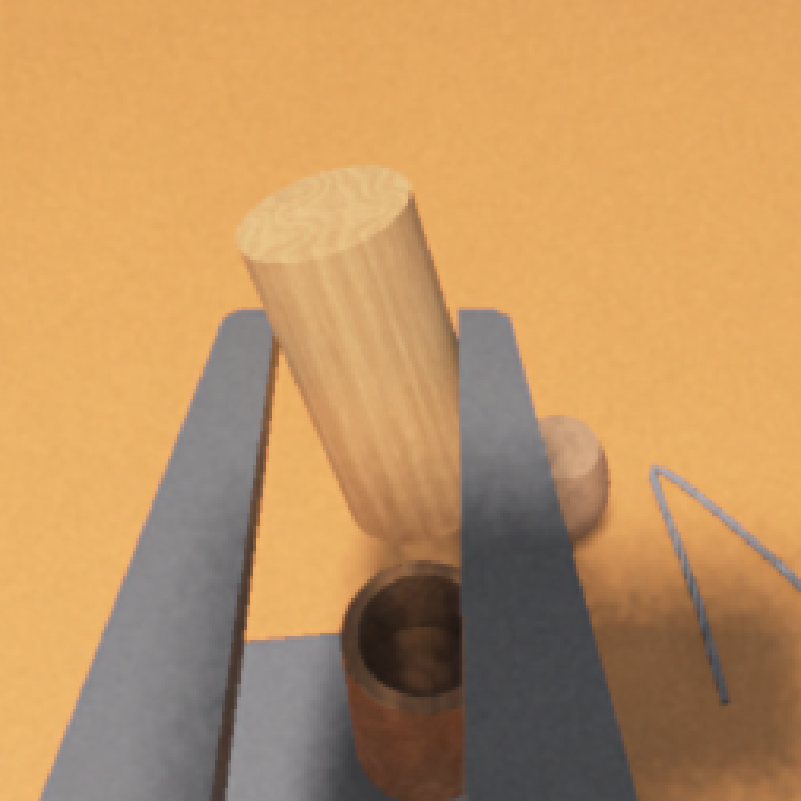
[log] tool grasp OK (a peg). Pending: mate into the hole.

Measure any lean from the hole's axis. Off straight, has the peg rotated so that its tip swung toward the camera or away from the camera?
Toward the camera
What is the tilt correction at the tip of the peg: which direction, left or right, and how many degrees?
Left, 14°
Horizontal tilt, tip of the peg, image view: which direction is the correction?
Left
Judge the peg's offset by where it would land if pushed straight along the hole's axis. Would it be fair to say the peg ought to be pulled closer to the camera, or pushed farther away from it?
pulled
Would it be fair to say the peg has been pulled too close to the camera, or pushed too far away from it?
pushed
